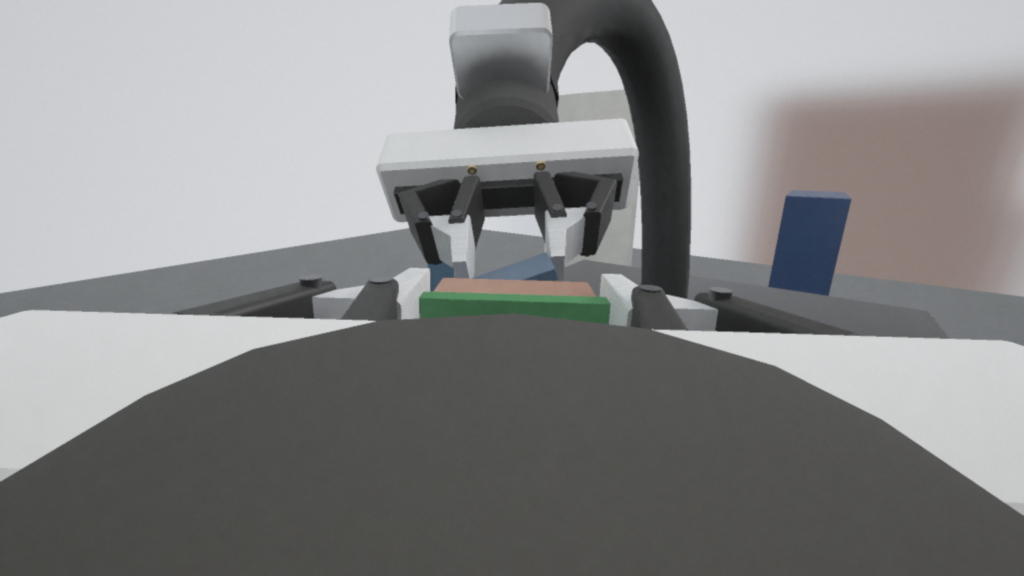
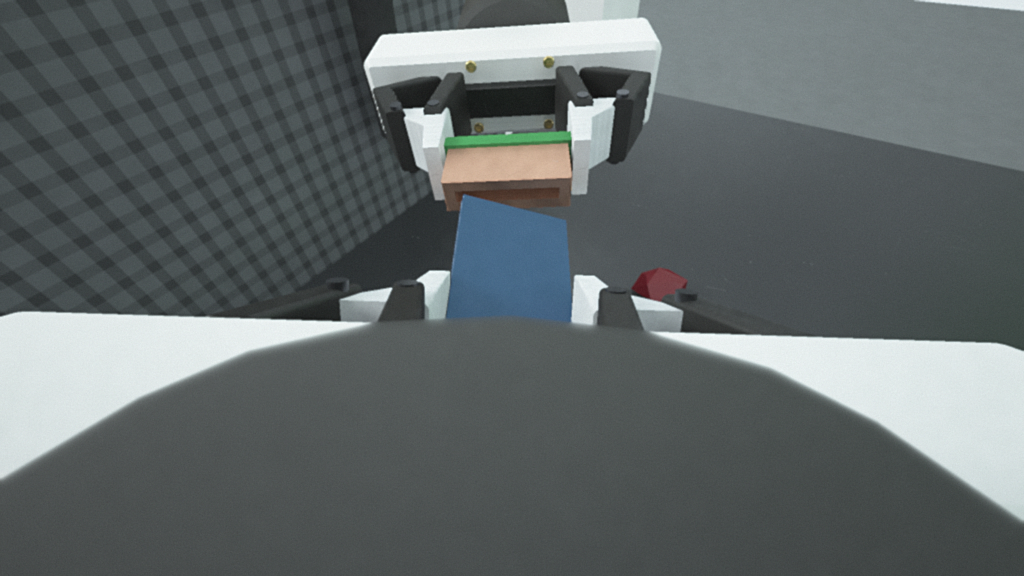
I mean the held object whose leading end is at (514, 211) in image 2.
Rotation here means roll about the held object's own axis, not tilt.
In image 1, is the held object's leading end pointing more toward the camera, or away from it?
toward

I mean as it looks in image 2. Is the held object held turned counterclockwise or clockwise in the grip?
clockwise

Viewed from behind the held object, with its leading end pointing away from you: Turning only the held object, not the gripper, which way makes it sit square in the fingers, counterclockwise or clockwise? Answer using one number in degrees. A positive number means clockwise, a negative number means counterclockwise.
-16

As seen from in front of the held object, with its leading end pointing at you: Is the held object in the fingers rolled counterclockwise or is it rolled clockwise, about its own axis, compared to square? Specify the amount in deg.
counterclockwise, 16°

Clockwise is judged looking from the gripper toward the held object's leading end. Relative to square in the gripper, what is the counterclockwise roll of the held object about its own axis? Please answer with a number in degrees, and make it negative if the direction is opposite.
-16
